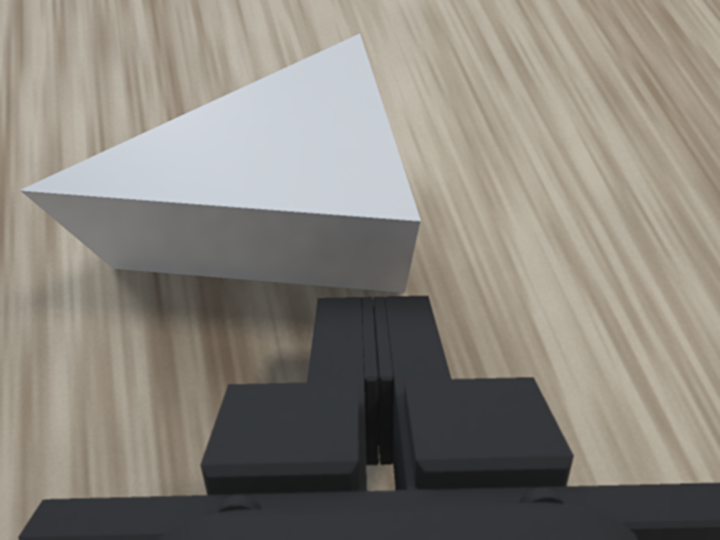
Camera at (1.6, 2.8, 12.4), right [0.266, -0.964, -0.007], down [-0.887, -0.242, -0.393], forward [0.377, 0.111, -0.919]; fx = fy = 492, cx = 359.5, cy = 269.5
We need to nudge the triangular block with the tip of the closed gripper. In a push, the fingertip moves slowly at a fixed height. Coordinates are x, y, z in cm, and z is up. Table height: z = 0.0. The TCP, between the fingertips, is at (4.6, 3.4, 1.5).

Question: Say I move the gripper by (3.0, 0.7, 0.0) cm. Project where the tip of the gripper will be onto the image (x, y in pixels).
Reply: (378, 217)

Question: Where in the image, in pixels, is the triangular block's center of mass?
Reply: (284, 192)

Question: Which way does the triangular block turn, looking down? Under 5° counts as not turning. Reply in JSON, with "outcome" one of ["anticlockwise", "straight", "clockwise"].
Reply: {"outcome": "anticlockwise"}
